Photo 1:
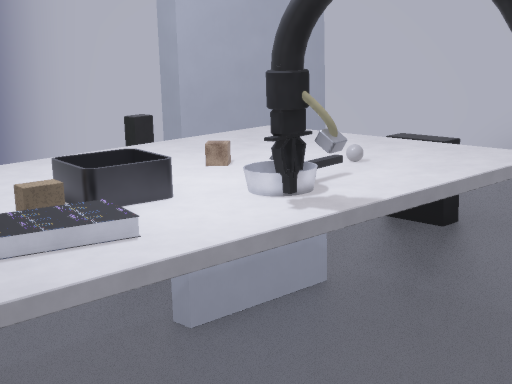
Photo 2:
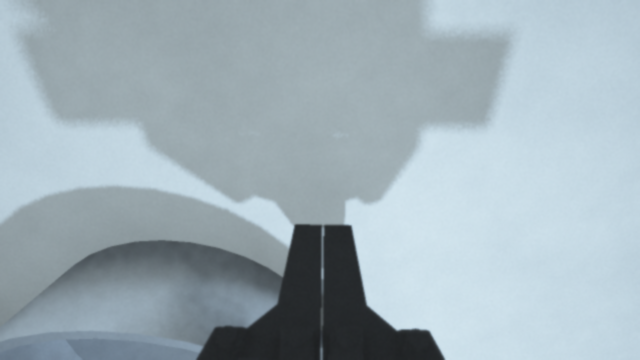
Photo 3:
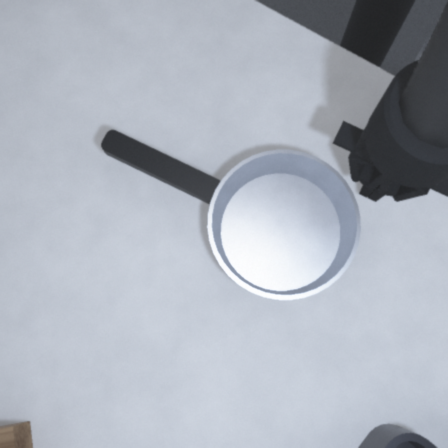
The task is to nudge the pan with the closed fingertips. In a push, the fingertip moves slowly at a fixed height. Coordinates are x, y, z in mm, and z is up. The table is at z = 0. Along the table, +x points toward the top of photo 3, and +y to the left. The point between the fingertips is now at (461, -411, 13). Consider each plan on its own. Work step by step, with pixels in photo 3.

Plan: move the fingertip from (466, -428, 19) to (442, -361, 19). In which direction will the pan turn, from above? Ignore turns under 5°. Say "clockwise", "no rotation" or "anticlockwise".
Center of mass: (272, 224)
Path: (390, 183) to (319, 208)
Looking along the push, its line passes 1 mm left of the center of mass.
That leaves almost no lever to turn it.
Answer: no rotation

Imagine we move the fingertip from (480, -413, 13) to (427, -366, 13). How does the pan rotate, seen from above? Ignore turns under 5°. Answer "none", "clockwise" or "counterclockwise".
Center of mass: (272, 224)
Path: (372, 170) to (323, 225)
Looking along the push, its line passes 36 mm left of the center of mass.
Pushing on the left turns it clockwise.
Answer: clockwise

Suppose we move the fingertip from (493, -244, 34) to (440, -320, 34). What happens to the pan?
Center of mass: (272, 224)
Path: (192, 151) to (275, 207)
Looking along the push, its line passes 11 mm left of the center of mass.
Pushing on the left turns it clockwise.
Answer: It slides, and turns clockwise by about 5° (seen from above).

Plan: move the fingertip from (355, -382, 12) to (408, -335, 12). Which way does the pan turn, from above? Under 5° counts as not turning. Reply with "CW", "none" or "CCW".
Center of mass: (272, 224)
Path: (343, 303) to (291, 246)
Looking along the push, its line passes 1 mm left of the center of mass.
That leaves almost no lever to turn it.
Answer: none
